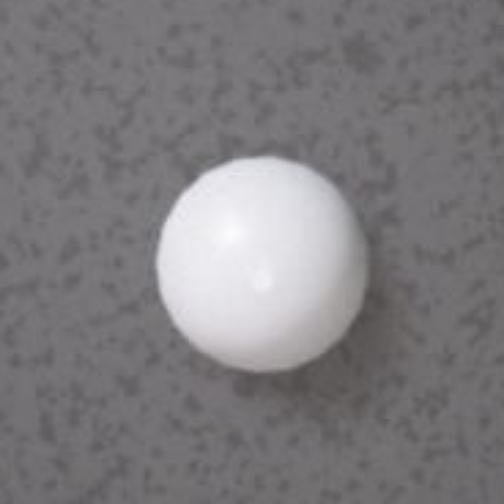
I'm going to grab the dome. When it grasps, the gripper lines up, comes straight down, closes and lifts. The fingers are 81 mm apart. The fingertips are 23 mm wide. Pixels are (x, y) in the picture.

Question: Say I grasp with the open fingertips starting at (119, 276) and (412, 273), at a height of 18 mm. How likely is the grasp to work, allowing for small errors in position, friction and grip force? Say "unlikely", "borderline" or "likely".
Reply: unlikely
